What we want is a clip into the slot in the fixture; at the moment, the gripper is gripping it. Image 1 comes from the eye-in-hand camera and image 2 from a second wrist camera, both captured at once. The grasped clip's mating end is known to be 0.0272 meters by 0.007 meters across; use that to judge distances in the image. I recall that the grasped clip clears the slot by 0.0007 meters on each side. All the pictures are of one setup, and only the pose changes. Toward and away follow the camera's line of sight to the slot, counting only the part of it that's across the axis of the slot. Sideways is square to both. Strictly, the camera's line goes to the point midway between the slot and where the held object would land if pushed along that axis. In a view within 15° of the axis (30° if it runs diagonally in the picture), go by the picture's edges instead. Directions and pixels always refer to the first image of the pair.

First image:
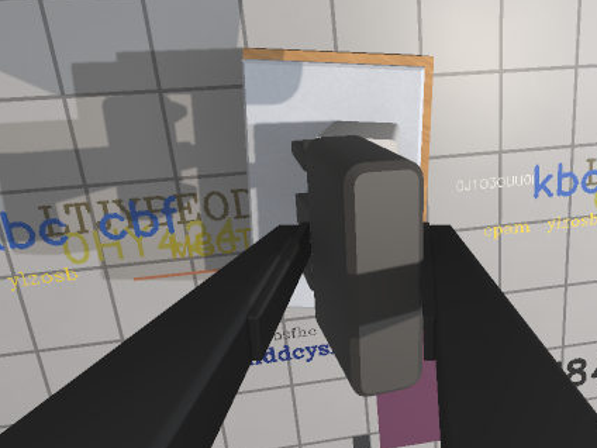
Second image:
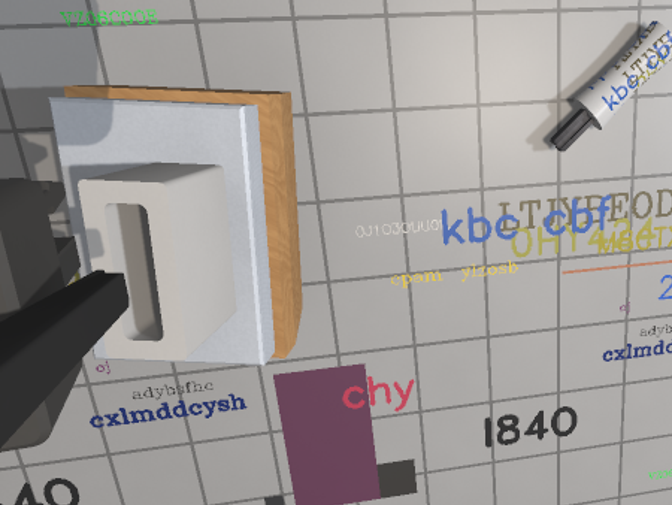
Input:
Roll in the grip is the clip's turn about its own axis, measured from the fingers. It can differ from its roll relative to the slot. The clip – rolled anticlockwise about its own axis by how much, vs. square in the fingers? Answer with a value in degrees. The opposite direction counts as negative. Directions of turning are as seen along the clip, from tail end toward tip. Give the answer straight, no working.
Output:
0
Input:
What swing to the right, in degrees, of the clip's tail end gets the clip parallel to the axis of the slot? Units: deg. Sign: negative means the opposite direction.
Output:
-19
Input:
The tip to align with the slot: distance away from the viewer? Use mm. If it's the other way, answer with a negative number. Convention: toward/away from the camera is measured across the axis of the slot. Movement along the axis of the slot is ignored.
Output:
4.3
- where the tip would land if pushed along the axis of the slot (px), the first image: (324, 190)

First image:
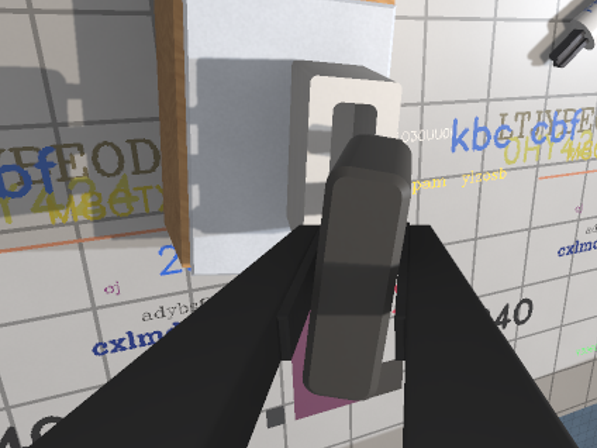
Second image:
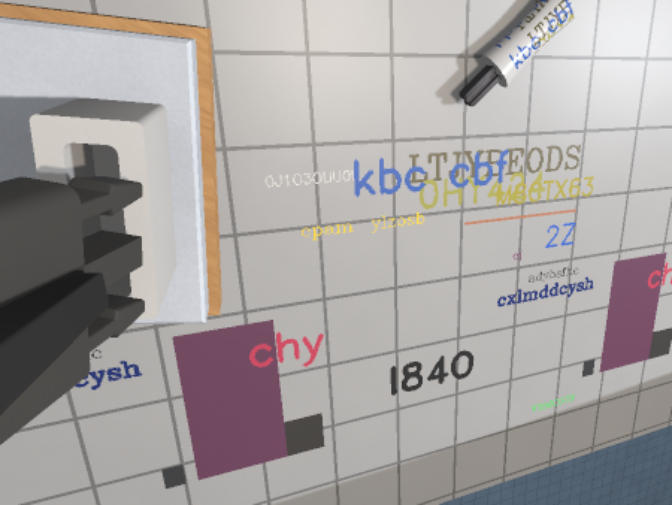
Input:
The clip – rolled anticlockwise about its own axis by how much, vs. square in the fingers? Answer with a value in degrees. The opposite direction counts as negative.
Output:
-10
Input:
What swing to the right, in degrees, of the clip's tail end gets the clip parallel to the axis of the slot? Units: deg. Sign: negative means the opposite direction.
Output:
17
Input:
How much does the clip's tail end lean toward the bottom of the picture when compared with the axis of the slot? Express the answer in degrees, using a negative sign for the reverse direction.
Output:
-3
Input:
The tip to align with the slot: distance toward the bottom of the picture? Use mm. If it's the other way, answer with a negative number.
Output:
-3.5
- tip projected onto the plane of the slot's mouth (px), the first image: (370, 195)

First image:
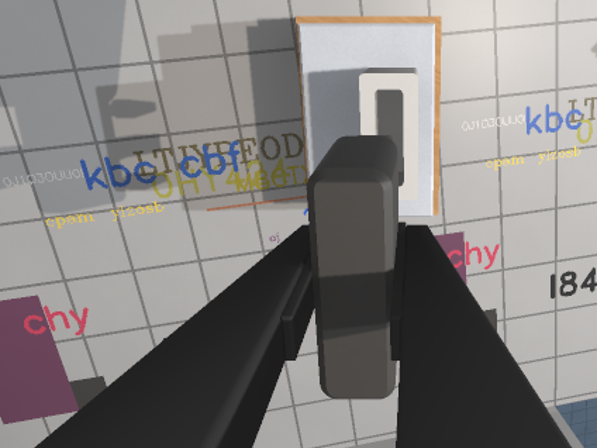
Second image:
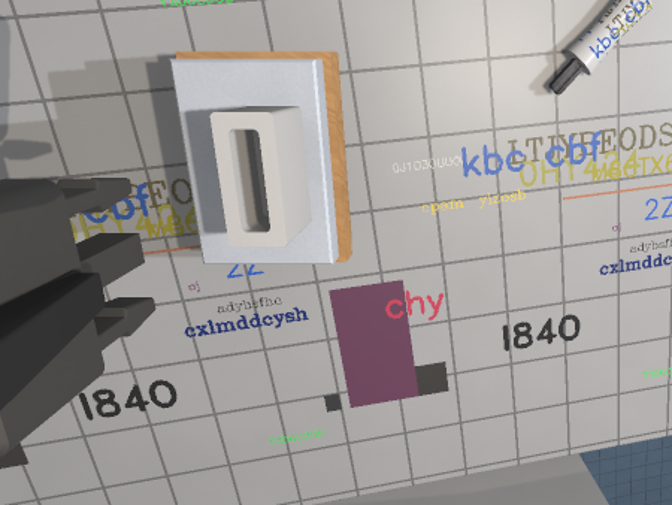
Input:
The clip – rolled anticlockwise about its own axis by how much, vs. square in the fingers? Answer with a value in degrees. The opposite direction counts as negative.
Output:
0
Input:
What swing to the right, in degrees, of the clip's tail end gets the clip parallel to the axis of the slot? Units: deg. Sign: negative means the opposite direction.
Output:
0
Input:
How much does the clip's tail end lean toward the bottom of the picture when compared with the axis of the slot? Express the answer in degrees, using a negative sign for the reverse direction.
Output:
0
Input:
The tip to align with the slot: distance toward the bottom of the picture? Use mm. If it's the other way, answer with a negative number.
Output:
0.0
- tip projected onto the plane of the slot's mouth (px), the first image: (389, 139)

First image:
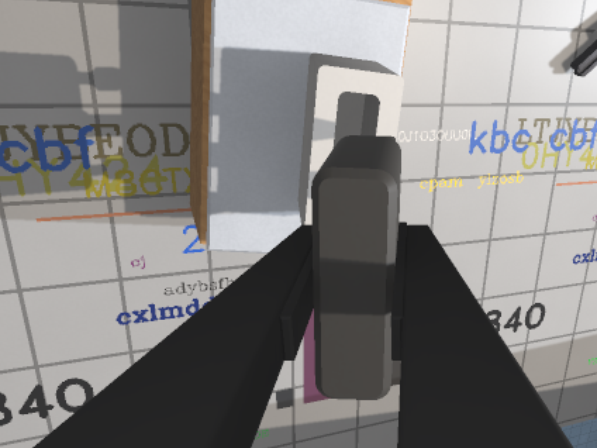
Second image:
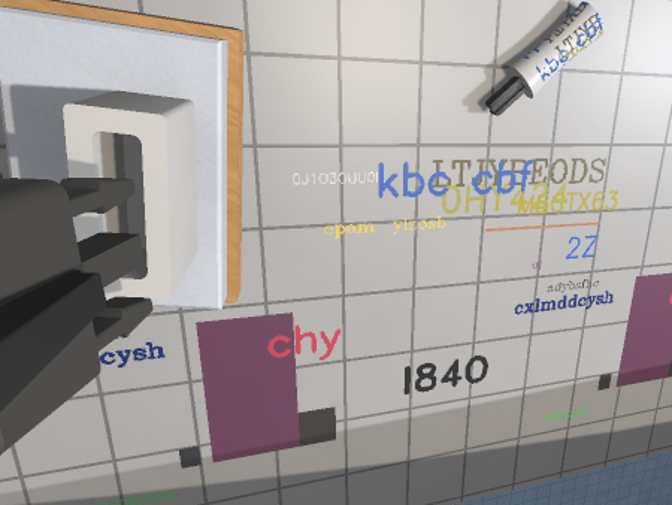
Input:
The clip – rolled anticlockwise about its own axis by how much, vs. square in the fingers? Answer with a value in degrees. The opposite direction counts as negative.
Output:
-3
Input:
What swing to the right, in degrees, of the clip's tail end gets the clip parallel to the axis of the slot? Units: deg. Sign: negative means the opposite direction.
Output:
11
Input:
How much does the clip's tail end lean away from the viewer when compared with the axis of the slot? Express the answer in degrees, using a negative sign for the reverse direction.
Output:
-7
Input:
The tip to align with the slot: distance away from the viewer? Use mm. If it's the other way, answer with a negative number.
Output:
-4.9
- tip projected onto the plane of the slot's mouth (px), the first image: (366, 183)

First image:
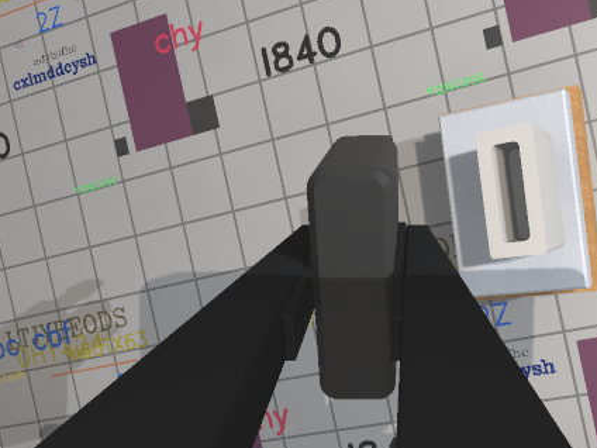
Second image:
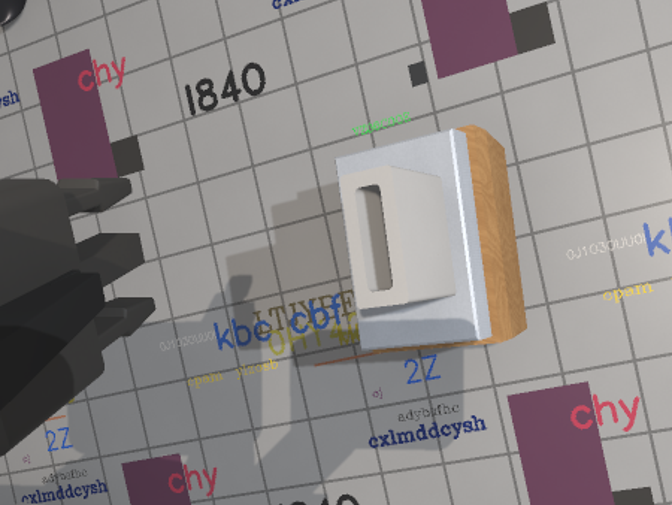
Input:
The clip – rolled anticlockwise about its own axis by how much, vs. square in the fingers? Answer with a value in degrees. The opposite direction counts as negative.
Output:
0
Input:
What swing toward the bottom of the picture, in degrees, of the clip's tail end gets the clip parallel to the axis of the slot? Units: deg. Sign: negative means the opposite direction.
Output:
-15
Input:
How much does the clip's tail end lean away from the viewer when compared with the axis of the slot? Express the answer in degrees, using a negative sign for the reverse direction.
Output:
-25
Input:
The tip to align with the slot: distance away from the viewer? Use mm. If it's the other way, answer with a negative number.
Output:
-8.0
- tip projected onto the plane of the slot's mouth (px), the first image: (483, 200)

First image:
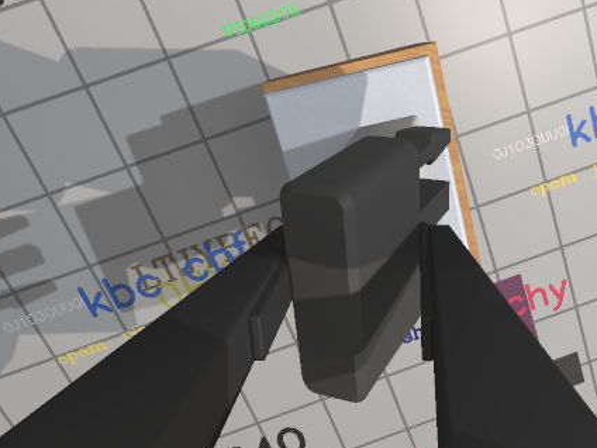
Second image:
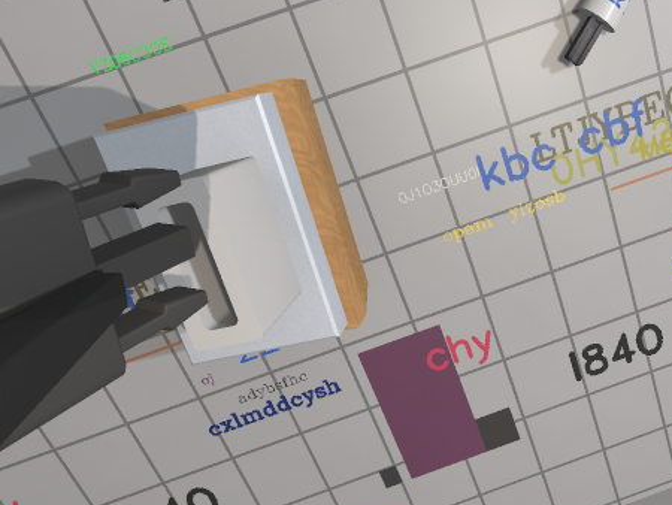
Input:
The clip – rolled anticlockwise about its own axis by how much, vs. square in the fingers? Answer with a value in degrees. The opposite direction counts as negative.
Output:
1
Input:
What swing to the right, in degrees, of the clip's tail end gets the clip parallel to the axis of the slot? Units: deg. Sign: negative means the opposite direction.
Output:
17
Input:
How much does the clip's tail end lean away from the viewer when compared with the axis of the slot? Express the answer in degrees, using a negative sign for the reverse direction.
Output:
8
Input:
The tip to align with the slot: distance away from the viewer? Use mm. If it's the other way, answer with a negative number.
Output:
14.0
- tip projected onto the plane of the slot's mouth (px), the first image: (433, 165)
